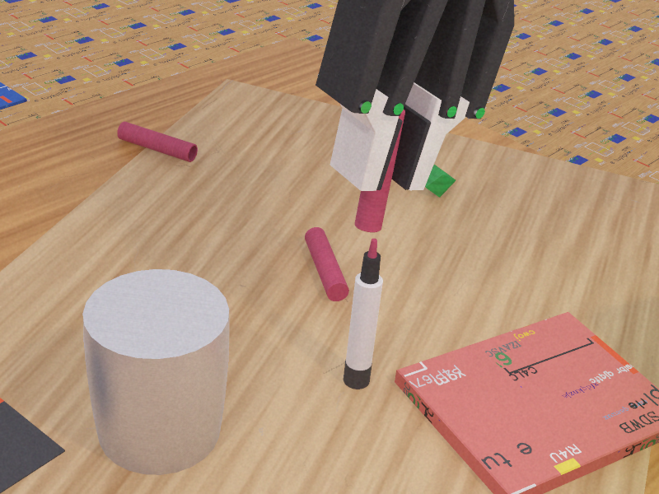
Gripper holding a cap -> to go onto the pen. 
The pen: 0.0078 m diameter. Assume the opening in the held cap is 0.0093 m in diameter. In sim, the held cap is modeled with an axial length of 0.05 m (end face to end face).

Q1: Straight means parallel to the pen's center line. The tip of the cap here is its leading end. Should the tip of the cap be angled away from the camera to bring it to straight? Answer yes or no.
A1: yes

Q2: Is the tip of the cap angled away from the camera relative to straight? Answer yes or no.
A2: no

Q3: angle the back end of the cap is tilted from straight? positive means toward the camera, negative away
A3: -10°

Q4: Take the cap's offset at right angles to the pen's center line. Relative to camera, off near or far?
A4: Far

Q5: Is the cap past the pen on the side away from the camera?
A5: Yes

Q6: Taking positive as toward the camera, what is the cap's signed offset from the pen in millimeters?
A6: -5 mm

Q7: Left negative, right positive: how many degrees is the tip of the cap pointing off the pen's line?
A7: -4°

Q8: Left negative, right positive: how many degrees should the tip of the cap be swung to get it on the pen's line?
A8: 4°

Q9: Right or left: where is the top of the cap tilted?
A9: right

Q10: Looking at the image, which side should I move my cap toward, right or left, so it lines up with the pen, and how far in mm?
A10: Right, 3 mm

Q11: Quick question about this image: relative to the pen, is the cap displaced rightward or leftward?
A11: It's displaced leftward.

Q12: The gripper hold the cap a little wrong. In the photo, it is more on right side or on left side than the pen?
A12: Left side
